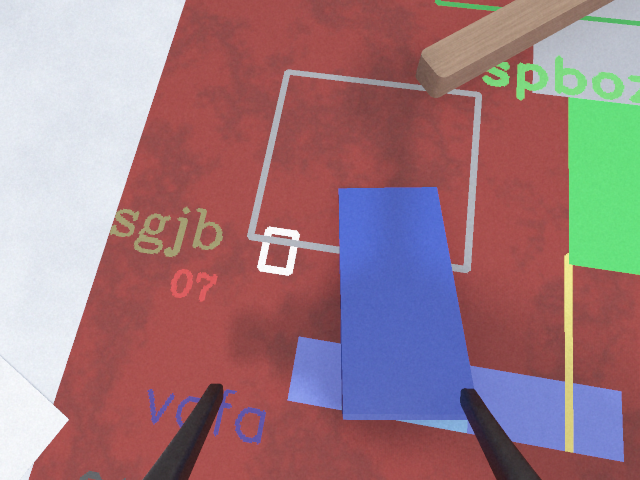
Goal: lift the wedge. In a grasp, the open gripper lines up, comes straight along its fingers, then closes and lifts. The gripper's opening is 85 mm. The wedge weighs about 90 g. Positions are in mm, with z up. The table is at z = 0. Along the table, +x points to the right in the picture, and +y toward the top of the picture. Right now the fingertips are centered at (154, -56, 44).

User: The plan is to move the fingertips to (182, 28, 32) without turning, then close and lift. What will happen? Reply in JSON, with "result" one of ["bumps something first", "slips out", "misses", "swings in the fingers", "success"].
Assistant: {"result": "misses"}

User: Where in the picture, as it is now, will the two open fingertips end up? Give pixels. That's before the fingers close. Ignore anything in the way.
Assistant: (304, 190) and (497, 190)

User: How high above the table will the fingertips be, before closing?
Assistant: 32 mm
